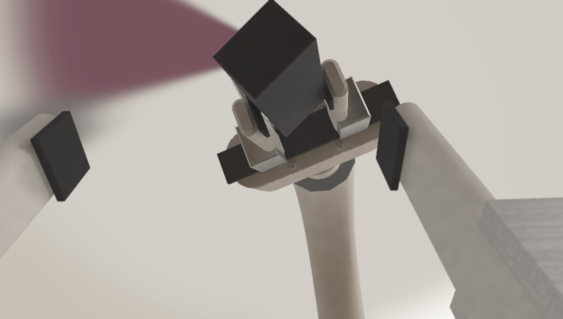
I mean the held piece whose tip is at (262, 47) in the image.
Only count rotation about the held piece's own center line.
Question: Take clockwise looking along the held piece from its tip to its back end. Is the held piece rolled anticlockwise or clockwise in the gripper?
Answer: Anticlockwise

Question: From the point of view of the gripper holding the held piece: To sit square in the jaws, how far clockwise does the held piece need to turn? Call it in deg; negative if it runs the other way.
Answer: -22

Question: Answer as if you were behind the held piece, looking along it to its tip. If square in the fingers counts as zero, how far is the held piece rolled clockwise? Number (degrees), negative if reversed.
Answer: 22

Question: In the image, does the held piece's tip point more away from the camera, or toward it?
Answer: Toward
